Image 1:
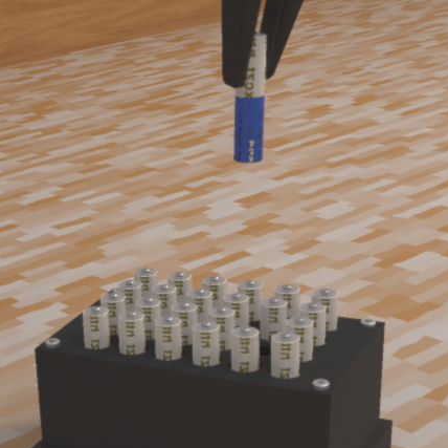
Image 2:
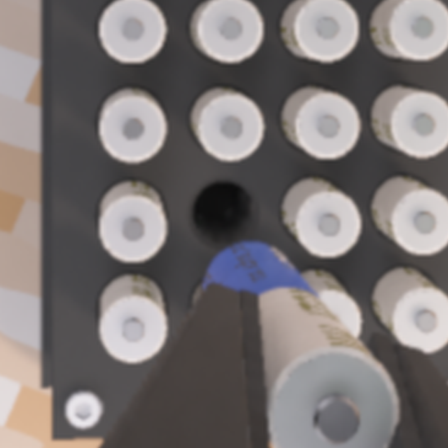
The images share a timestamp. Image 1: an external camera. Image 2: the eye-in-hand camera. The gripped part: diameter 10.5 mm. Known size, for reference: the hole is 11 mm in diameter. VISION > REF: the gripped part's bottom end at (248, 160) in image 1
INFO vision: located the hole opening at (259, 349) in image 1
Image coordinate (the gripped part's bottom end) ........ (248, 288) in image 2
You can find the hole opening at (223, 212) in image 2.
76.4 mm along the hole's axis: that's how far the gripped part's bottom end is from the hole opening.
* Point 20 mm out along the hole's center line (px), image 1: (259, 302)
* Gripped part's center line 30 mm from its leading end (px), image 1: (250, 75)
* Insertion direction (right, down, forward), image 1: [0.07, 0.90, 0.44]
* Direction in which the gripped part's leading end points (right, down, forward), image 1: [0.04, 0.91, 0.41]
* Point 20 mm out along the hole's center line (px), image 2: (235, 232)
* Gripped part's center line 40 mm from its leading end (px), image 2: (323, 399)
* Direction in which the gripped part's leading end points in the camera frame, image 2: [-0.14, 0.03, 0.99]
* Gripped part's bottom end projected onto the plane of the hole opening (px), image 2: (200, 193)
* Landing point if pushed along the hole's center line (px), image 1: (247, 352)
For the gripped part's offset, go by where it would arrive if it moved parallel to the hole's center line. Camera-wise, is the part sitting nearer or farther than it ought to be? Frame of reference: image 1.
nearer
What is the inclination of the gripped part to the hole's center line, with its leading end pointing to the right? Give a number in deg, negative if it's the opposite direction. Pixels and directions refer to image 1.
-1
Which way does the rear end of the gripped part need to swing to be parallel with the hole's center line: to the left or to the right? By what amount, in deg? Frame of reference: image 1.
Left, 1°
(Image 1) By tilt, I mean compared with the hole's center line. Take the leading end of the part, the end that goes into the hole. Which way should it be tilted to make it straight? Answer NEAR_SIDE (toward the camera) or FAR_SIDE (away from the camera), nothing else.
FAR_SIDE
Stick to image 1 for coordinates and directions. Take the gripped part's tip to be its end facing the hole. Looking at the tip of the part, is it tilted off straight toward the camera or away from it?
Toward
